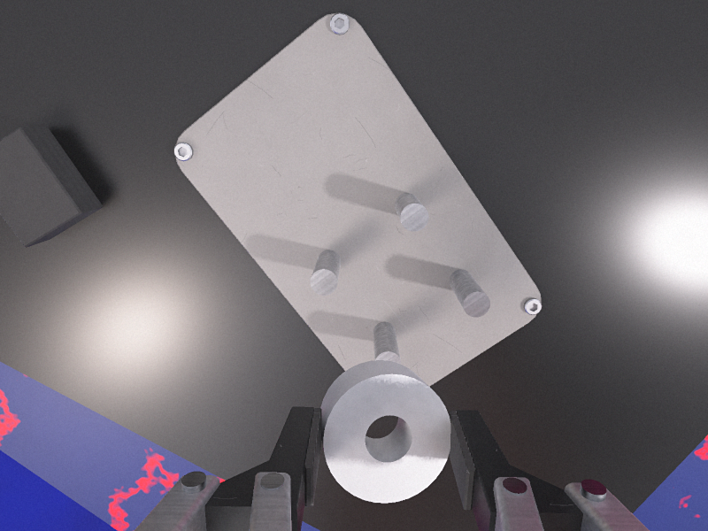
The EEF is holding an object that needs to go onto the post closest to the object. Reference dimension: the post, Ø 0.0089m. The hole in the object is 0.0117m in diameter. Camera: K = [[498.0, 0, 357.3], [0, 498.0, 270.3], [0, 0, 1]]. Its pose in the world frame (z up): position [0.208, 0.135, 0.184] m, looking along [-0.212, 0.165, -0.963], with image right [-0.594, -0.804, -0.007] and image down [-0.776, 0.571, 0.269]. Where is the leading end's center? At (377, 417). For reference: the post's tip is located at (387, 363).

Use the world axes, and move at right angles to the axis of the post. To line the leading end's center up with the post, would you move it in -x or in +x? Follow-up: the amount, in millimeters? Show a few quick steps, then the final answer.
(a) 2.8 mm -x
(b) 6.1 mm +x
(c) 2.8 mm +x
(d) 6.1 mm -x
Move right ≈ 4.6 mm, along [-0.52, -0.85, 0.00]
Move away from the camera ≈ 0.5 mm, along [-0.85, 0.52, 0.00]
x: 4.6 × -0.52 + 0.5 × -0.85 = -2.8 mm
Answer: a

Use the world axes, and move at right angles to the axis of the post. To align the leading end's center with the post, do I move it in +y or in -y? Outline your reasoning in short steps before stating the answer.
Move right ≈ 4.6 mm, along [-0.52, -0.85, 0.00]
Move away from the camera ≈ 0.5 mm, along [-0.85, 0.52, 0.00]
y: 4.6 × -0.85 + 0.5 × 0.52 = -3.6 mm
Answer: -y

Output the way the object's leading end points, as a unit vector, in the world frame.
[-0.09, 0.25, -0.96]

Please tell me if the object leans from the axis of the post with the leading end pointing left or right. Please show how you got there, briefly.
Leading end at (377, 417)
10 mm back along its center line: (384, 430)
If it were straight, that would be at (378, 439)
The difference has a component of 6.6 px right
At about 3.92 px/mm, that's 6.6 / 3.92 = 1.7 mm
Its tail end leans asin(1.7 / 10) = 10° that way, so its leading end points left
Answer: left

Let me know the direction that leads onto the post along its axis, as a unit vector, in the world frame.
[0.00, 0.00, -1.00]

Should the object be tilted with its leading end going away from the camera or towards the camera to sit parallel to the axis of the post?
towards

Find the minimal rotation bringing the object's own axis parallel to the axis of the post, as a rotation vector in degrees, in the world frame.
[-15, -5, 0]
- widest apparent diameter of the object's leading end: 118 px
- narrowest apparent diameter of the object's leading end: 111 px
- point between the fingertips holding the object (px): (384, 426)
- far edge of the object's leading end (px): (384, 473)
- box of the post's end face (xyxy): [374, 351, 401, 375]
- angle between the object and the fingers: 15 degrees
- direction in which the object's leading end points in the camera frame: [-0.14, -0.05, 0.99]
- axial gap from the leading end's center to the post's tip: 33.4 mm
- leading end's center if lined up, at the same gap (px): (394, 417)
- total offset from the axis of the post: 4.6 mm
